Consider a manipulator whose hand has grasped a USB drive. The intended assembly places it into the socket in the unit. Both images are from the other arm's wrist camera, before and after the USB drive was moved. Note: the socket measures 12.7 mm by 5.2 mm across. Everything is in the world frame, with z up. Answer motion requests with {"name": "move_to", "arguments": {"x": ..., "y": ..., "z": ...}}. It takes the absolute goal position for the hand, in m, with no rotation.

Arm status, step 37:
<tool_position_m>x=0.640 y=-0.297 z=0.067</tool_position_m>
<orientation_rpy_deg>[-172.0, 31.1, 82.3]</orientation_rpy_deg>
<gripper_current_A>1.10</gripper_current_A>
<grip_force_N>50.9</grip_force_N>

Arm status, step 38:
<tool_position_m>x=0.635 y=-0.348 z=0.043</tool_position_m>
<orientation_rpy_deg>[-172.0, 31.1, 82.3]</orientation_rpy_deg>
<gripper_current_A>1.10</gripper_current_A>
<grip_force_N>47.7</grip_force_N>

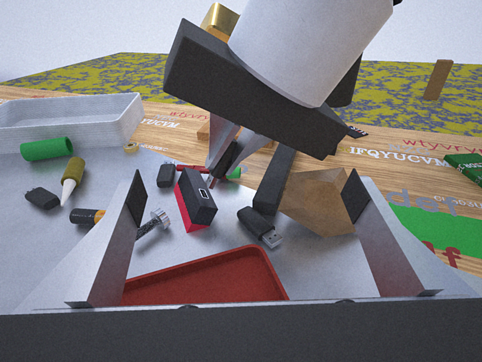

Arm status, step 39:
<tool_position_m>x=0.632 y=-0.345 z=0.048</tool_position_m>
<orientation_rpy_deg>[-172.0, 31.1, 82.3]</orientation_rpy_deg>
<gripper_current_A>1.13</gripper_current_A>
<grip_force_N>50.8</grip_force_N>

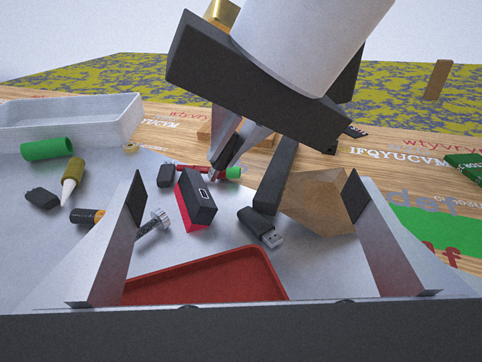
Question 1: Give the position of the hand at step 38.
x=0.635 y=-0.348 z=0.043

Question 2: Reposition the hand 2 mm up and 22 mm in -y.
{"name": "move_to", "arguments": {"x": 0.632, "y": -0.367, "z": 0.050}}
